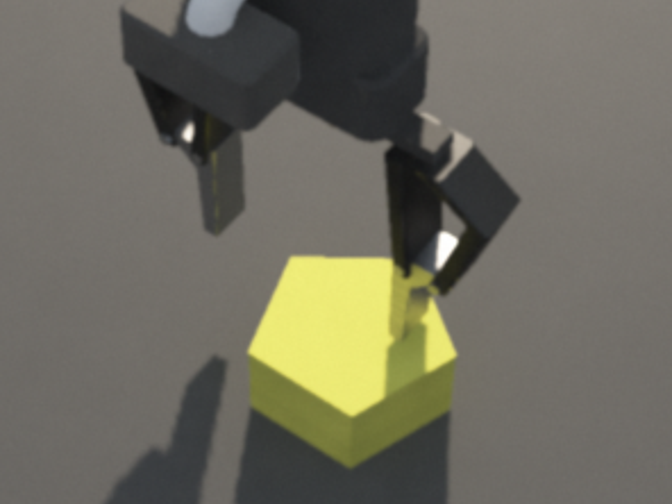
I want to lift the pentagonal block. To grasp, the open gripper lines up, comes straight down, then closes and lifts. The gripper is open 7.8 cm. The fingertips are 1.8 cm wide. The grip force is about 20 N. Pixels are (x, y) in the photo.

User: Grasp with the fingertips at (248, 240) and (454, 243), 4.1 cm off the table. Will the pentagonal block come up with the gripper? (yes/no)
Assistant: no
